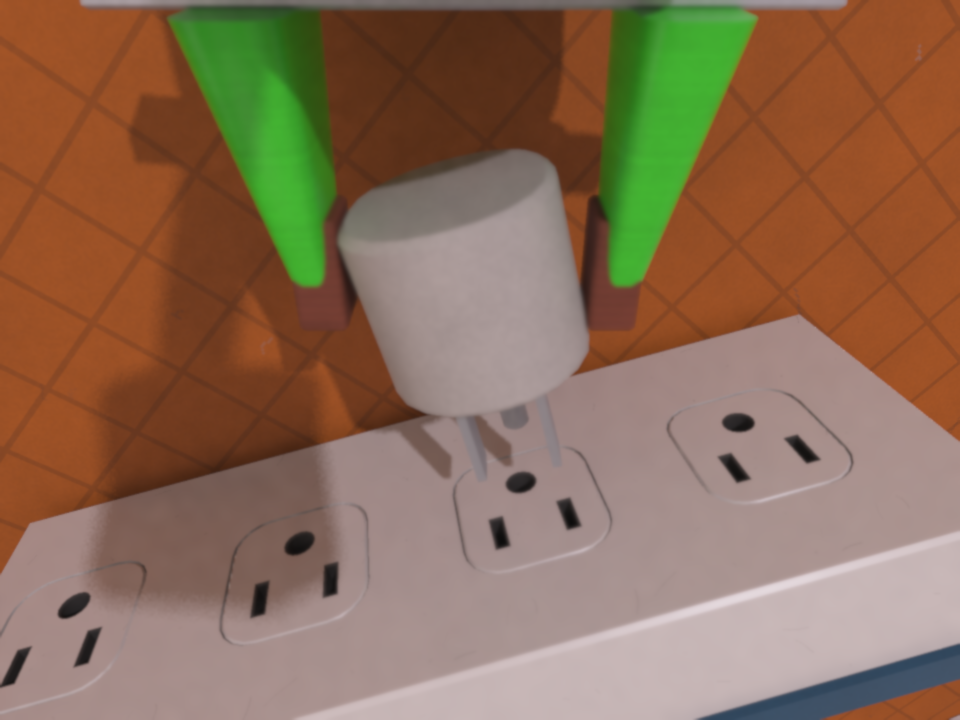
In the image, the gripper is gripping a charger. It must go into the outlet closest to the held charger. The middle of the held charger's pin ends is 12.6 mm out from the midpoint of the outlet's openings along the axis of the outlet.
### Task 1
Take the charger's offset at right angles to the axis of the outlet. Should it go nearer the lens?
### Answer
Yes
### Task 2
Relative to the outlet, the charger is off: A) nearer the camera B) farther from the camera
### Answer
B
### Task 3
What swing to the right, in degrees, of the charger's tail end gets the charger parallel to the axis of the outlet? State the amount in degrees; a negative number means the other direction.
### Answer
2
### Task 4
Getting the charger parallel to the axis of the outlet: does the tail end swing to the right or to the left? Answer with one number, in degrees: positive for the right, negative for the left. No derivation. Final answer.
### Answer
2
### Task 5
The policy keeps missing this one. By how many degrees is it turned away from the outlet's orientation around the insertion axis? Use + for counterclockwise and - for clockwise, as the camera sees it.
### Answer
-10°
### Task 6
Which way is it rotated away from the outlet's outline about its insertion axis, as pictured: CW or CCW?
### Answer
CW
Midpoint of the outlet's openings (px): (527, 503)
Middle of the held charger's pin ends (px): (518, 443)
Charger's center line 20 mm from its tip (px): (490, 349)
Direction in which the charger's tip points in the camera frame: [0.25, 0.81, 0.52]
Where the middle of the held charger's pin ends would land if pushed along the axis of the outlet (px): (530, 495)
